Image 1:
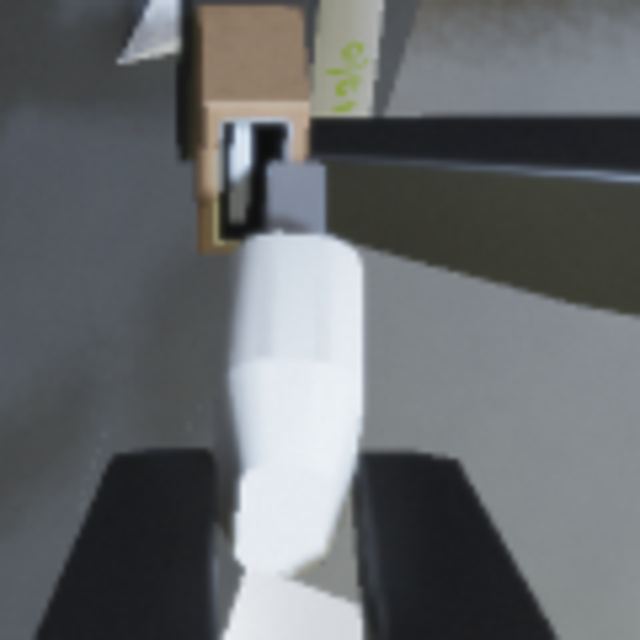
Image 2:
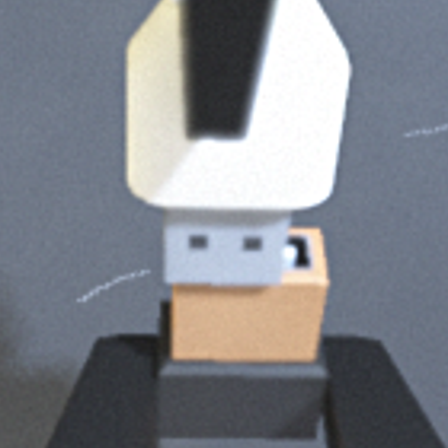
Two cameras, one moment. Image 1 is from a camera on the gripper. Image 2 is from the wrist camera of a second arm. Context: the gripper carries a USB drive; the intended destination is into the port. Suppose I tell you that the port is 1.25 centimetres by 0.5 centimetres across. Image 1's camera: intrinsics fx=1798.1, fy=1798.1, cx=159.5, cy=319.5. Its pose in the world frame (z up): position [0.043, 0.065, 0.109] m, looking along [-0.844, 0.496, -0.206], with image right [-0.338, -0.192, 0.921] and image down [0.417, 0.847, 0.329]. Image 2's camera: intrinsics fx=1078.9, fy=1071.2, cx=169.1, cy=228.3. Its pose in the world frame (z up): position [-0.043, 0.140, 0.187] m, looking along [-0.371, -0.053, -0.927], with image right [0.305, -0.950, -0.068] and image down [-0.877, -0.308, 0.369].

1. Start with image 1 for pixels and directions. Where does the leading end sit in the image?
(292, 218)
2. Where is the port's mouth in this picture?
(251, 183)
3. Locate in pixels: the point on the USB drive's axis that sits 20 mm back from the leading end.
(286, 400)
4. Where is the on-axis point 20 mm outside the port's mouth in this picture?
(261, 365)
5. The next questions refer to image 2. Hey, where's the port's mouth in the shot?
(249, 251)
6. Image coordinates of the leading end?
(221, 270)
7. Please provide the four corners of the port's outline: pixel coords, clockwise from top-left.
(190, 234), (306, 236), (311, 269), (190, 268)
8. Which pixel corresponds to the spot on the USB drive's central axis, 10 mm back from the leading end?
(227, 194)
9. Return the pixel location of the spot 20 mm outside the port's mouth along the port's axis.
(264, 100)
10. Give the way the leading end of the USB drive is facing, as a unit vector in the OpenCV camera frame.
[-0.02, 0.77, 0.64]
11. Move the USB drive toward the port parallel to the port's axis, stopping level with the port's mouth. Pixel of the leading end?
(221, 274)
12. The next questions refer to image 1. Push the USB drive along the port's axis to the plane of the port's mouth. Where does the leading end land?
(291, 213)
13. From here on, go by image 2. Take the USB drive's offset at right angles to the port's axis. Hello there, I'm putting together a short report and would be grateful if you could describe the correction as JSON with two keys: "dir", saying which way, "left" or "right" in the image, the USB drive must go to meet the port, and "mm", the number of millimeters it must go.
{"dir": "right", "mm": 2.7}
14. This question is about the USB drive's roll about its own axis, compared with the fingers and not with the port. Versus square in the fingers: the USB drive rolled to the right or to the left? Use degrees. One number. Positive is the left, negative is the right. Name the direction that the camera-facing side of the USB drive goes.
0.0
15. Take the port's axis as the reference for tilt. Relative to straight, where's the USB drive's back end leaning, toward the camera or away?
It's leaning away from the camera.
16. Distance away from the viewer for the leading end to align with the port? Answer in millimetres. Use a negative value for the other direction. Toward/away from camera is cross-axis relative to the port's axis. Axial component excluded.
3.7
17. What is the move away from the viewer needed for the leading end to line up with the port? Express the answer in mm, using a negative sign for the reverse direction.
3.7
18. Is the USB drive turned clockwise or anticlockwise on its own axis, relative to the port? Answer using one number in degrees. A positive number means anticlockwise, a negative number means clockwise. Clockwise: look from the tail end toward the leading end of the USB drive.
-0.1
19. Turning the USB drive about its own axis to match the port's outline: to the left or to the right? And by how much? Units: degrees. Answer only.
0.1 degrees right
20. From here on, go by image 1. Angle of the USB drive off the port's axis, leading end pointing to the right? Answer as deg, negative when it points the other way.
4.1
